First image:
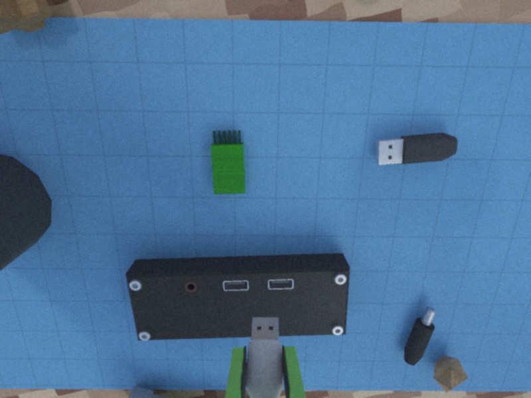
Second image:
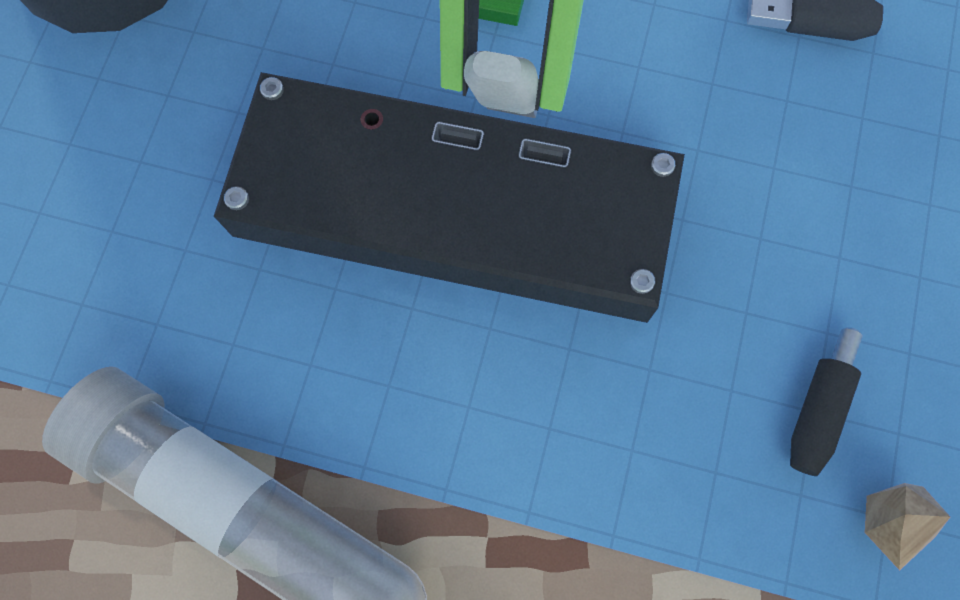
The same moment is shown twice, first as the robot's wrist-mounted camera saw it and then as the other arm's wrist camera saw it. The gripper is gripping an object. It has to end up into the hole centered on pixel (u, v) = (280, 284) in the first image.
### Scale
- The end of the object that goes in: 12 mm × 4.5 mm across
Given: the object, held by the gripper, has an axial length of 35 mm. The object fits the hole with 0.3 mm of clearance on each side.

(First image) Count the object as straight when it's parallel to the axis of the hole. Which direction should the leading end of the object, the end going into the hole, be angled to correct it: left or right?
left

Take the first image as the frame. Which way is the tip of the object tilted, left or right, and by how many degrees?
Right, 3.0 degrees

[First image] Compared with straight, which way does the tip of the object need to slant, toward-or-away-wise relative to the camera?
Away from the camera

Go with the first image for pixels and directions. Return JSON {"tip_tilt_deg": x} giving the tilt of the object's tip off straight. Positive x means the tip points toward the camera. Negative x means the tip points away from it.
{"tip_tilt_deg": 18.2}

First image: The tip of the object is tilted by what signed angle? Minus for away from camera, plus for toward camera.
+18.2°

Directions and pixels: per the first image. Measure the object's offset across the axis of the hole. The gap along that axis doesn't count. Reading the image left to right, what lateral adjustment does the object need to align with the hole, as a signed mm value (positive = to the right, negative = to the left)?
+8.8 mm

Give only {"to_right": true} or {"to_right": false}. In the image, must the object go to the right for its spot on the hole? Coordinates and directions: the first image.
{"to_right": true}

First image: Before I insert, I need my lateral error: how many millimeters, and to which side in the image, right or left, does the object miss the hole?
8.8 mm, left

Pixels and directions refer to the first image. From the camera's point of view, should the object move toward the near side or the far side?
Toward the near side.
